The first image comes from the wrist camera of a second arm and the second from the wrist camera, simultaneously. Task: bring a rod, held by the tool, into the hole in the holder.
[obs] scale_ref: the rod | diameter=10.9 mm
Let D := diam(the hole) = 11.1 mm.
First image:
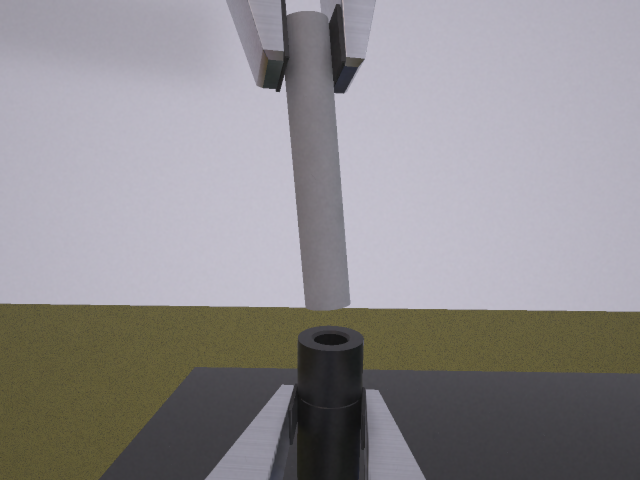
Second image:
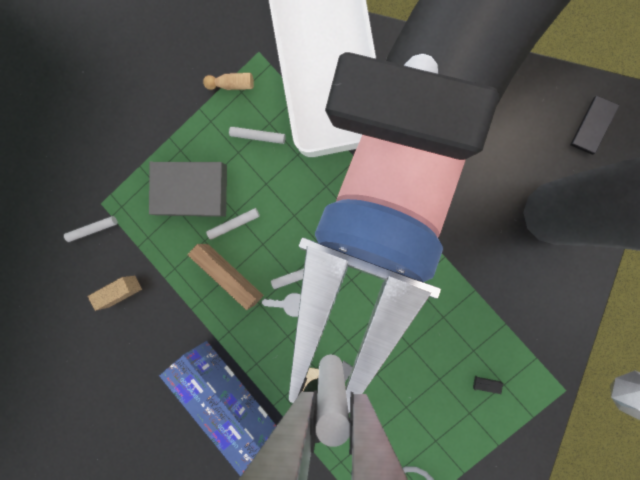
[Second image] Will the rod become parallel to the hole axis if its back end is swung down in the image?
No
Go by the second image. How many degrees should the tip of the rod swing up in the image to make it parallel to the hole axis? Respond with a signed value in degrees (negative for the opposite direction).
-6
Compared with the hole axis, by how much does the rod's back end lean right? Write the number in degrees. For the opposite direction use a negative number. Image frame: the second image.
4
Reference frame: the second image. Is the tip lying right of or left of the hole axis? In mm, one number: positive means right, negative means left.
11.2
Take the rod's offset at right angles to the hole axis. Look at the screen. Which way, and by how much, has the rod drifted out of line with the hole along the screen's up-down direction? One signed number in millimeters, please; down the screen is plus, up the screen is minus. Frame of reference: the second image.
-32.6 mm
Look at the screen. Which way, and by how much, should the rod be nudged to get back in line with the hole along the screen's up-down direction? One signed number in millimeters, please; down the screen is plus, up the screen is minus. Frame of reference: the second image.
+32.6 mm
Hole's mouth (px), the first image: (330, 337)
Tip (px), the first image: (327, 304)
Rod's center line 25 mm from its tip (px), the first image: (319, 200)
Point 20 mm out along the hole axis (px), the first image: (332, 278)
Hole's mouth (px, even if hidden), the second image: (311, 421)
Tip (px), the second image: (330, 366)
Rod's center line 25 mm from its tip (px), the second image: (331, 385)
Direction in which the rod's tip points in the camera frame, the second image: [0.01, -0.03, 1.00]
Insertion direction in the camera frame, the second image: [0.08, 0.07, 0.99]
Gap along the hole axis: 22.1 mm
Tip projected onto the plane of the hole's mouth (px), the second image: (333, 357)
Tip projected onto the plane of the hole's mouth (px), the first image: (326, 390)
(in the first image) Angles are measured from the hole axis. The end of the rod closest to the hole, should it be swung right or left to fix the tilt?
It should be swung left.
